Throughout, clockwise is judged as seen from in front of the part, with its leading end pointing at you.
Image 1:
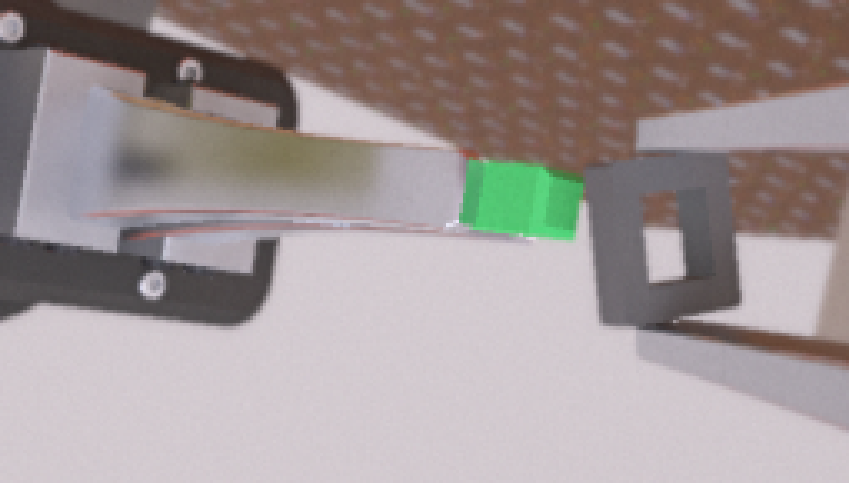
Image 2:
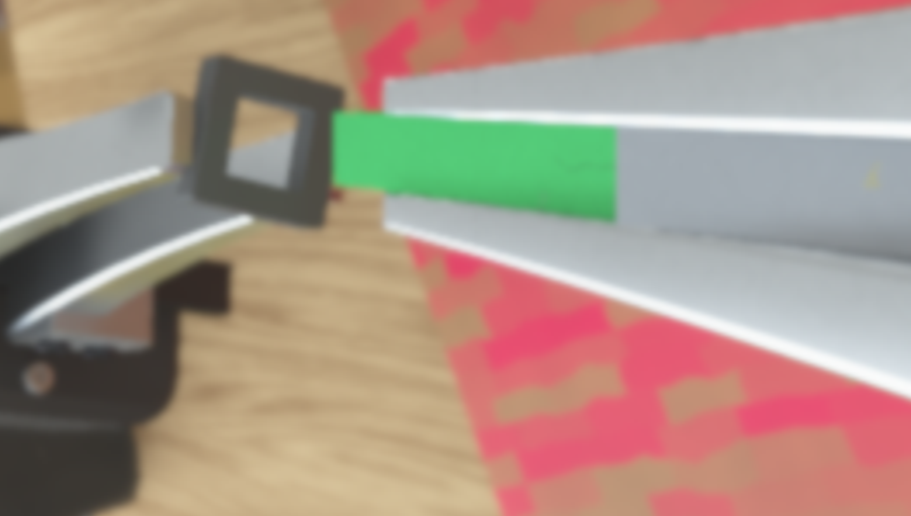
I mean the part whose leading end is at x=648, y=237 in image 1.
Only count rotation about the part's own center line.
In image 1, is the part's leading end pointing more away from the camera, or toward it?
Away

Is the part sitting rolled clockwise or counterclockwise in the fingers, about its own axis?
Clockwise
